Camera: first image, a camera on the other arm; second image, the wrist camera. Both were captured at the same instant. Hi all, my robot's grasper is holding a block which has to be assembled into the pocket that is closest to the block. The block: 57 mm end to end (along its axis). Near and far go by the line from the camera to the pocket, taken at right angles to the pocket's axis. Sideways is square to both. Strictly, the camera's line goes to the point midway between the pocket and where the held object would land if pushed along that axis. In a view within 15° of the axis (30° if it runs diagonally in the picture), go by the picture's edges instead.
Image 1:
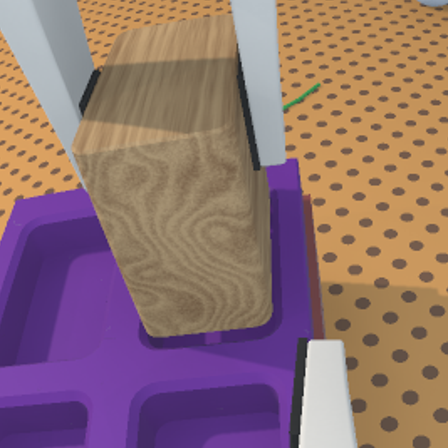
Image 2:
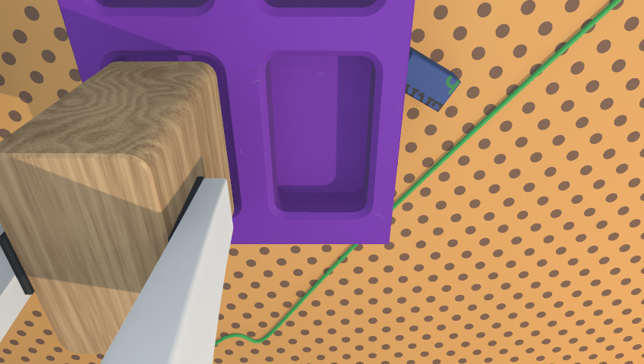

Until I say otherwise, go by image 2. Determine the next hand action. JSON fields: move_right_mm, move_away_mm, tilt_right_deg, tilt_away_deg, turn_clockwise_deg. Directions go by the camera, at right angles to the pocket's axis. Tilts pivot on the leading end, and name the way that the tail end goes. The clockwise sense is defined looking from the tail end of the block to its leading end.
{"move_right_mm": -0.1, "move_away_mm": -0.2, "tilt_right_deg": 0, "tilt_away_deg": 0, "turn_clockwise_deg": 0}
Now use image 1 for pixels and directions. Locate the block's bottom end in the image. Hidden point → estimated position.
(212, 253)
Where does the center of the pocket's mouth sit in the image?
(212, 257)
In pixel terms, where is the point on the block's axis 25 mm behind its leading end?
(193, 183)
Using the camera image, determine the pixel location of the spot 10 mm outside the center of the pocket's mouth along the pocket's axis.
(205, 231)
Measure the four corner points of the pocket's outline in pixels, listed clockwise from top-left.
(164, 200), (271, 186), (275, 331), (143, 346)
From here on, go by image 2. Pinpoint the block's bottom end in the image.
(176, 147)
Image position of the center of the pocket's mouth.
(177, 144)
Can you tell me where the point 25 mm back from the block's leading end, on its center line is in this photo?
(150, 188)
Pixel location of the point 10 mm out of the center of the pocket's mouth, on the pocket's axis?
(168, 159)
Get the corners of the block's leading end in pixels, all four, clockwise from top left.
(105, 62), (213, 63), (233, 215), (146, 215)
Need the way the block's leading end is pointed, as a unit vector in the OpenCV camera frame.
[0.00, -0.53, 0.85]
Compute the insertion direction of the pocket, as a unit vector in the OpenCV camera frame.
[0.00, -0.53, 0.85]
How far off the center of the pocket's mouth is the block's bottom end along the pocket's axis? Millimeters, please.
1.2 mm
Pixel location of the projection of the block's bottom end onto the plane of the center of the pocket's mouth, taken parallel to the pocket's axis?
(177, 145)
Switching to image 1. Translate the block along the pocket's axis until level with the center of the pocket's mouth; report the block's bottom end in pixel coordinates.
(212, 257)
